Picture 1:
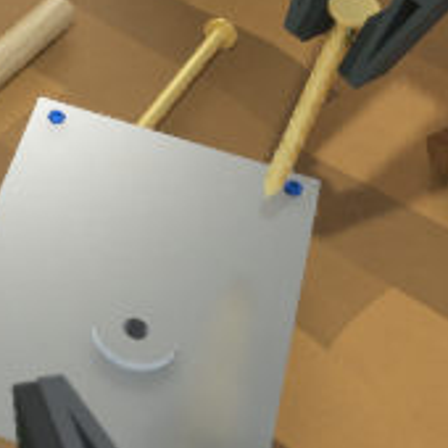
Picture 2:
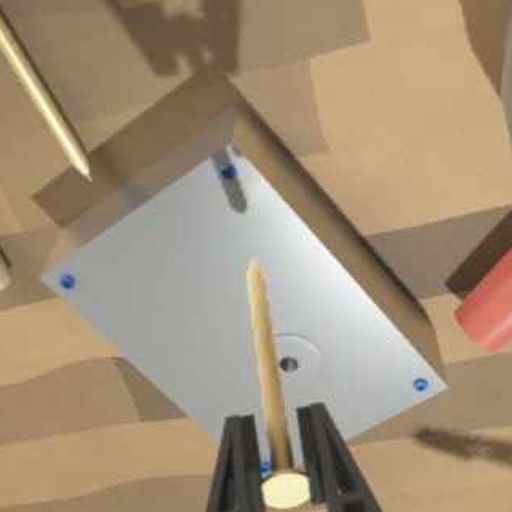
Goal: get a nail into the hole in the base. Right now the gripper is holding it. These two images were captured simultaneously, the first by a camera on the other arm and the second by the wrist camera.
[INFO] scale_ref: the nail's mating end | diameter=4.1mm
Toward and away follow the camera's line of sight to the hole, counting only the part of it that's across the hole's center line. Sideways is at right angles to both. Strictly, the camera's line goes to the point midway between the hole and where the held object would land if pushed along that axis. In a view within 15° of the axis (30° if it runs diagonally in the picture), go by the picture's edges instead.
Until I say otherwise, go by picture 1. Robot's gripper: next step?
Tilt the nail's back end 4 degrees left and 9 degrees farther from the camera, pivoting on its tip. Shift the nail 17.4 mm left and 37.8 mm closer to the camera. Then push it straight in.
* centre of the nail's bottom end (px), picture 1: [267, 197]
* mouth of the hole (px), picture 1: [135, 328]
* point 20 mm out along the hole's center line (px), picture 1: [153, 261]
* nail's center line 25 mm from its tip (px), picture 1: [299, 126]
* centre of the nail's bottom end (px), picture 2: [253, 259]
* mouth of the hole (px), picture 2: [288, 364]
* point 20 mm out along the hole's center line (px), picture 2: [287, 420]
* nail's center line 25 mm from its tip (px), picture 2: [264, 335]
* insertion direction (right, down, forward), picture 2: [0.05, -0.45, 0.89]
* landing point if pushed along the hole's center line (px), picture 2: [255, 236]
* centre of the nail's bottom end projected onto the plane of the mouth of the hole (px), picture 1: [257, 228]
